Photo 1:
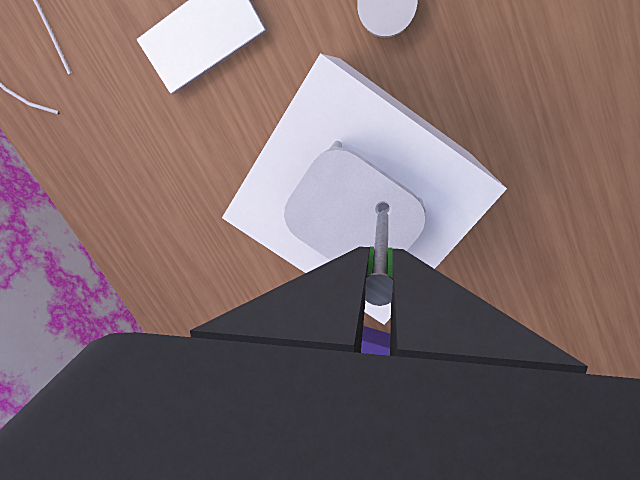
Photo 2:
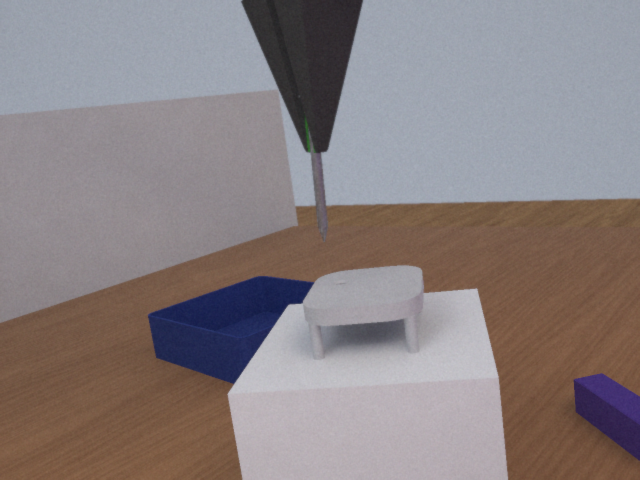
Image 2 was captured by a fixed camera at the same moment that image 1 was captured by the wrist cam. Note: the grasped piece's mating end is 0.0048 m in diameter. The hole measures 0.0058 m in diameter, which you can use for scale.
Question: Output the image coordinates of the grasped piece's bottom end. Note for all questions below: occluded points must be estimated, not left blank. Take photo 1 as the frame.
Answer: [383, 211]
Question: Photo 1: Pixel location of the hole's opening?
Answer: [383, 209]
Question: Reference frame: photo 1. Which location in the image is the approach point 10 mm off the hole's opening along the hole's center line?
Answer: [383, 215]
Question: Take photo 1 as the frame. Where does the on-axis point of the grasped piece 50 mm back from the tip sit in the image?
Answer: [380, 263]
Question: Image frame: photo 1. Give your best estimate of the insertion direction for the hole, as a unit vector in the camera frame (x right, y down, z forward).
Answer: [0.14, -0.37, 0.92]
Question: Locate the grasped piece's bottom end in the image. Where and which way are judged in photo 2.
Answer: [324, 241]
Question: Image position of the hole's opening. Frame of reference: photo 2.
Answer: [340, 282]
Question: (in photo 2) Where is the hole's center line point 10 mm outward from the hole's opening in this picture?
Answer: [338, 261]
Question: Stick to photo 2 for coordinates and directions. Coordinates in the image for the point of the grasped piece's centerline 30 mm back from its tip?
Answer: [318, 176]
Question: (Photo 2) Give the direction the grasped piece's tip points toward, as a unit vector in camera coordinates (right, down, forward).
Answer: [0.10, 0.98, 0.19]
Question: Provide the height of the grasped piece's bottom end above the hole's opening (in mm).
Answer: 20.9 mm
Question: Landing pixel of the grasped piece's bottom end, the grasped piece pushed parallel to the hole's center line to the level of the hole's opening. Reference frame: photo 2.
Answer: [330, 285]
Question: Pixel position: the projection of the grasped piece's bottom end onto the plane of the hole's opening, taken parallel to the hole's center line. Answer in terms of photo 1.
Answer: [383, 197]
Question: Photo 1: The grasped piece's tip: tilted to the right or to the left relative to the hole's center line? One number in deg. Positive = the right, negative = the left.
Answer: 1
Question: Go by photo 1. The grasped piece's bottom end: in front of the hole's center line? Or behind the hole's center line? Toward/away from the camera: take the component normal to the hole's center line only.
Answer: In front
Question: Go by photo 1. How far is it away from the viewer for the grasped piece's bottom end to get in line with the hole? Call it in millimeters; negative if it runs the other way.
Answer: 5.6
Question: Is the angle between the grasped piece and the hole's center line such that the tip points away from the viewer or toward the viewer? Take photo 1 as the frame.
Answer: Toward
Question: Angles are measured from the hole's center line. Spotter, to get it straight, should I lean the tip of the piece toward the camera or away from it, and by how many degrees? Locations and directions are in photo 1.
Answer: Away from the camera, 2°
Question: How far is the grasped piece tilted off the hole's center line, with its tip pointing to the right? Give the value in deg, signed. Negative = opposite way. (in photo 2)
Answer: -2
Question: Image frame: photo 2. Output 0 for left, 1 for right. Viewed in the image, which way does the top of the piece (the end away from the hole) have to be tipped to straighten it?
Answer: 0
